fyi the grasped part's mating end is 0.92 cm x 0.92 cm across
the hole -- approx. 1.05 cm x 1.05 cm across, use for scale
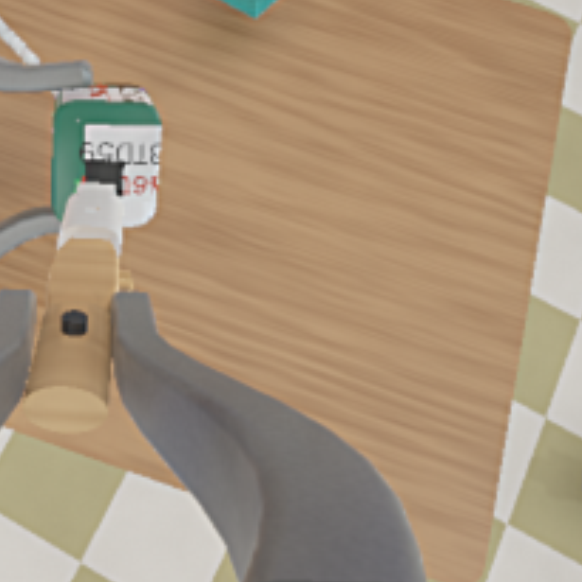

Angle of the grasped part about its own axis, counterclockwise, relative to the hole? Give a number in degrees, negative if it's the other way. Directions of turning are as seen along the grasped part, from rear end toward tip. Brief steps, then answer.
Across its tip, its midline runs from (79, 199) to (113, 200)
Matched to the hole, that would run from (79, 199) to (113, 200)
So it's rolled about 0°
Final answer: 0

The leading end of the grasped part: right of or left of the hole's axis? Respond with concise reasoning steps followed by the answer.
Tip at (96, 200), hole at (104, 178)
Gap along the axis ≈ 11.8 mm
Pushed straight in, it lands at (94, 186)
Its miss has a component of 10.5 px left
Scale that way ≈ 3.69 px/mm
Offset = 10.5 / 3.69 = 2.8 mm
Final answer: left

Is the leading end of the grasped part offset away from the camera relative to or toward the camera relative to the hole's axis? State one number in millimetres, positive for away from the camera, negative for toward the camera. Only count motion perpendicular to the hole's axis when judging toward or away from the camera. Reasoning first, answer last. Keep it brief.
Tip at (96, 200), hole at (104, 178)
Gap along the axis ≈ 11.8 mm
Pushed straight in, it lands at (94, 186)
Its miss has a component of 6.2 px away from the camera
Scale that way ≈ 3.54 px/mm
Offset = 6.2 / 3.54 = 1.8 mm
Final answer: 1.8

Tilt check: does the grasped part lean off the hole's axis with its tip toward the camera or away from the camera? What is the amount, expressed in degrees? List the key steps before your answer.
If it were straight, the grasped part would be seen about 19° from end-on
It's seen about 22° from end-on
Its rear end leans 22 - 19 = 3° away from the camera, so its tip points toward the camera
Final answer: 3 deg toward

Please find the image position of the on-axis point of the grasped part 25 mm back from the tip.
(90, 240)

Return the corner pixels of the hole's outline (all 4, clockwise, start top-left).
(85, 159), (124, 160), (122, 197), (84, 196)

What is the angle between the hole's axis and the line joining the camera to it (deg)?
17

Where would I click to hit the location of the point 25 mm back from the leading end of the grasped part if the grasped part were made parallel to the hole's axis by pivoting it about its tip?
(99, 236)

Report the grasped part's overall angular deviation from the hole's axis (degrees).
6
